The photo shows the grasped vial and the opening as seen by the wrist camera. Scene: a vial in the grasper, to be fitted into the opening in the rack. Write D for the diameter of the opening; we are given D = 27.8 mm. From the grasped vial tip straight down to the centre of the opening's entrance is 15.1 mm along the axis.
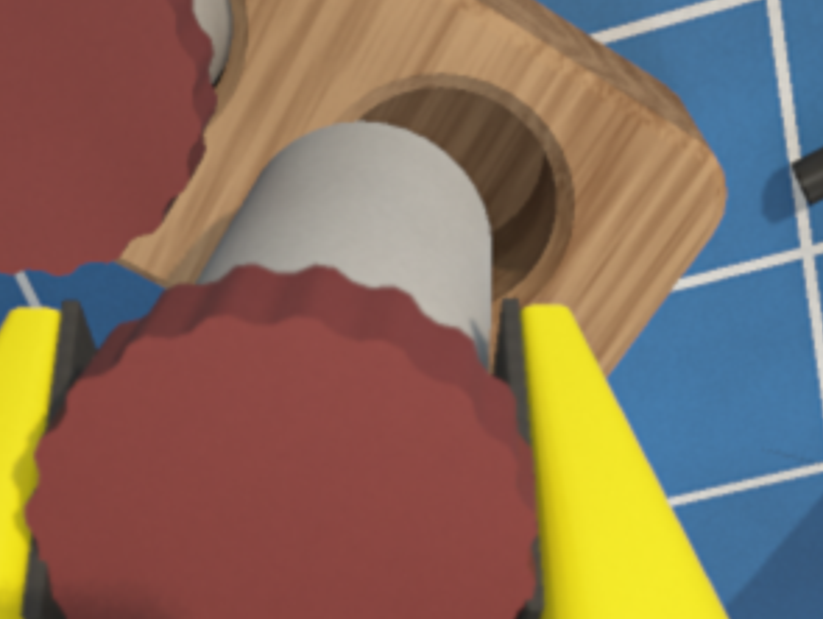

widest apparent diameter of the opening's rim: 236 px
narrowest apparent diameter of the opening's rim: 227 px
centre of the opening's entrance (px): (439, 211)
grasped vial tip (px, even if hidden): (366, 245)
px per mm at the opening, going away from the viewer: 8.2
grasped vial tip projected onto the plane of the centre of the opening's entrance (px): (374, 199)
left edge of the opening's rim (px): (322, 197)
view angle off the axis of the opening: 19.1 degrees
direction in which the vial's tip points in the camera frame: [0.03, -0.51, 0.86]

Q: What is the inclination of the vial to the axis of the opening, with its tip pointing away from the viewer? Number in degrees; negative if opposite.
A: 1.1
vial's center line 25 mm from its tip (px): (340, 340)
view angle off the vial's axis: 20.2 degrees
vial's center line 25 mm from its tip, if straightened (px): (348, 346)
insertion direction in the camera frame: [0.00, -0.53, 0.85]

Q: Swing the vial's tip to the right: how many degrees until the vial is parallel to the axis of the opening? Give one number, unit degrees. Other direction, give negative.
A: -1.8

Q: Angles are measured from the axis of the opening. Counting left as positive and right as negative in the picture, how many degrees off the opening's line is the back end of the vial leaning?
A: 1.8°
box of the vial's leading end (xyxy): [254, 133, 477, 347]
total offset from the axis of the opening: 7.7 mm
